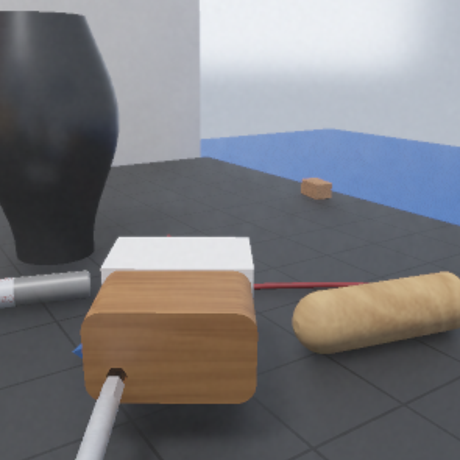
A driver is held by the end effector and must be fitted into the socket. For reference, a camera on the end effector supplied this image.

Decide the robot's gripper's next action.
It's lined up and straight, so push it straight in.
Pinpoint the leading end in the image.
(114, 383)
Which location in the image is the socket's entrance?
(116, 376)
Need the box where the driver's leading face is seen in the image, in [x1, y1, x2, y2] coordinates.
[104, 375, 124, 391]
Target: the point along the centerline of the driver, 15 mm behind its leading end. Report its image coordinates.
(104, 415)
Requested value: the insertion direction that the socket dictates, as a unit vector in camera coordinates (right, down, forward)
[0.01, -0.32, 0.95]
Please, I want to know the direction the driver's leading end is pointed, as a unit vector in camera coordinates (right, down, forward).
[0.01, -0.32, 0.95]
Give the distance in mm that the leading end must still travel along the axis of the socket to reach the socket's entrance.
4.1 mm
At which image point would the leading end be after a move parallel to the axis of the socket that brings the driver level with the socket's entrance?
(116, 376)
